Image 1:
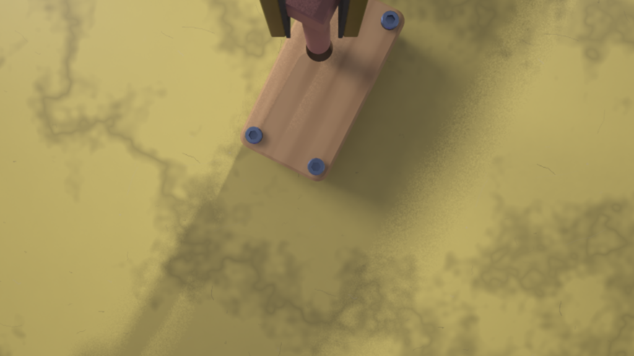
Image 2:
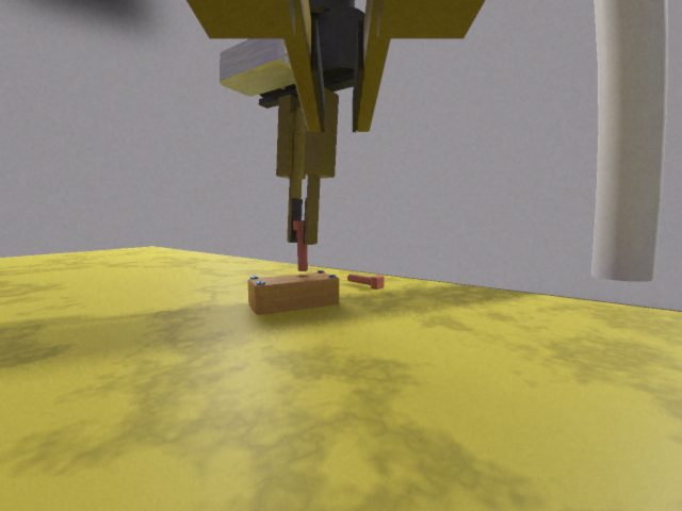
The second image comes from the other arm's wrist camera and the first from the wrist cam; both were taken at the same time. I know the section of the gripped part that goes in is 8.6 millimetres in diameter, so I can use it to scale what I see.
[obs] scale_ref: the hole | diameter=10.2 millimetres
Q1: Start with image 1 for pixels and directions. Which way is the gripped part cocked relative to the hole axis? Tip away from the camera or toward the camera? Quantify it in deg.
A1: 0°
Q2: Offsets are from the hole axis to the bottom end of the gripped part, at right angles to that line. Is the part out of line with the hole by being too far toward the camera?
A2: No
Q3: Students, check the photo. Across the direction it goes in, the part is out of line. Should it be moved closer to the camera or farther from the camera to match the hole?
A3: Closer
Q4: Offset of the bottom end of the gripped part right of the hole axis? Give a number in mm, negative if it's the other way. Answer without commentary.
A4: -0.2
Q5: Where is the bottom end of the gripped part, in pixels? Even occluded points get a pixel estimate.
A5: [318, 42]
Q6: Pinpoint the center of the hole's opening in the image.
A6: [319, 47]
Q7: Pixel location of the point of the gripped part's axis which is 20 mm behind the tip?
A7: [316, 23]
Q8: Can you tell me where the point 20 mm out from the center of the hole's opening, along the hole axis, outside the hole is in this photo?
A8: [317, 30]
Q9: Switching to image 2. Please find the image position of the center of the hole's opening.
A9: [302, 276]
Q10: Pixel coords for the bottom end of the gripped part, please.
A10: [302, 270]
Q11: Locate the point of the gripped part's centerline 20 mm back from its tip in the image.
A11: [302, 248]
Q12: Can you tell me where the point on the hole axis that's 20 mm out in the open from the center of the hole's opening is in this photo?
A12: [302, 253]
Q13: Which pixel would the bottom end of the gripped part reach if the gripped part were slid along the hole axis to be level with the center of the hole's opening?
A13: [303, 275]
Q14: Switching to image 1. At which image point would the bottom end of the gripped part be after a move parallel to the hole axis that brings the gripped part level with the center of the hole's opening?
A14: [318, 46]
